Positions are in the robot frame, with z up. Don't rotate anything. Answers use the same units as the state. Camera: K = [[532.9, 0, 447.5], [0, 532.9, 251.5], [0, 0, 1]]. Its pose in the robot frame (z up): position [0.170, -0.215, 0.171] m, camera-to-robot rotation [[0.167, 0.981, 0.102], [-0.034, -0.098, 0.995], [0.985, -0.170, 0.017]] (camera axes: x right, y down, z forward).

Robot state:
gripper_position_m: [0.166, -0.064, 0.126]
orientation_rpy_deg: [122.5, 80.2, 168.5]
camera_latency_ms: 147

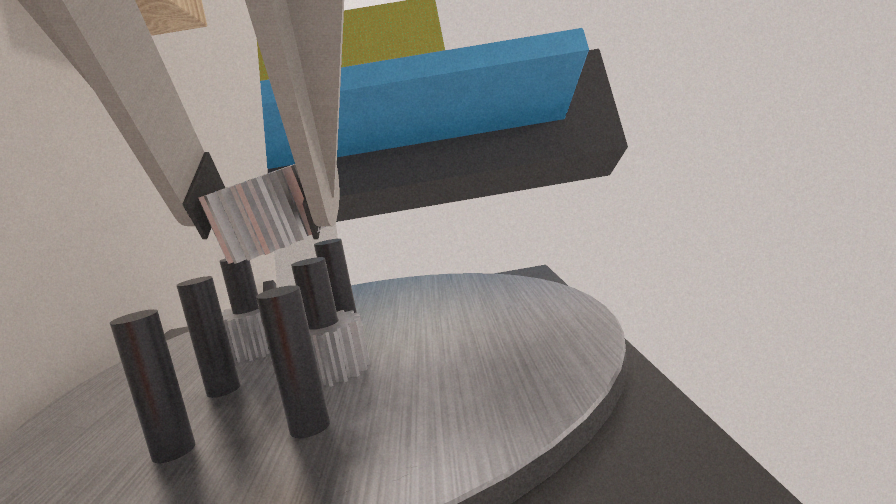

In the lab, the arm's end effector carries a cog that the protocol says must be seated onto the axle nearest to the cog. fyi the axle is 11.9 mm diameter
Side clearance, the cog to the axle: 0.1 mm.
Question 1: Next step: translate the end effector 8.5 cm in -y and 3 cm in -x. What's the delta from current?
[-0.030, -0.085, 0.000]
